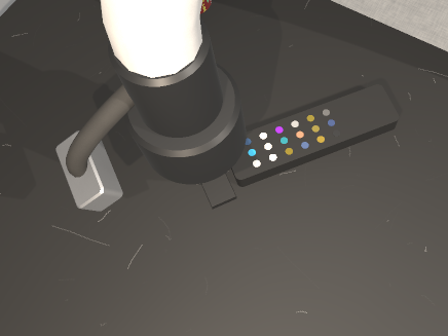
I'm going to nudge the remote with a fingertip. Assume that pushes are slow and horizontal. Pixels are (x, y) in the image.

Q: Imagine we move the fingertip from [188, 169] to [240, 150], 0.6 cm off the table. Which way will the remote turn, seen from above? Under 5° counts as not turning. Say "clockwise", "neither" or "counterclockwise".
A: neither
